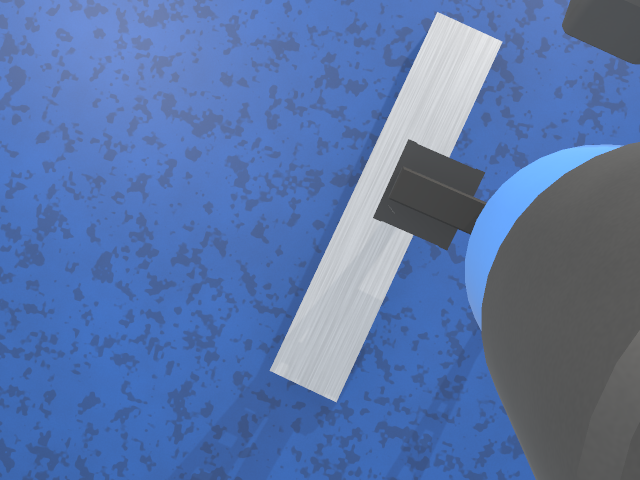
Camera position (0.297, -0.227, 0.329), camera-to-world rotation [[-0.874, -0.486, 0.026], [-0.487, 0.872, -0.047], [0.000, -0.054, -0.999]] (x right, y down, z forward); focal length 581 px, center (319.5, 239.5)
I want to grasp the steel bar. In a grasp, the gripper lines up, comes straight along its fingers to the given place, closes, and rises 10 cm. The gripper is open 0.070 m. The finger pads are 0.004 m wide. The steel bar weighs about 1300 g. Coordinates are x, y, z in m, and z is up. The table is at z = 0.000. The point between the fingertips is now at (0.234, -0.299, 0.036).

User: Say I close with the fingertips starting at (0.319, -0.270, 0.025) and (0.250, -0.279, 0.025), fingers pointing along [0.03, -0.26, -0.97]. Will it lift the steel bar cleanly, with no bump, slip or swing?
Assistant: No.
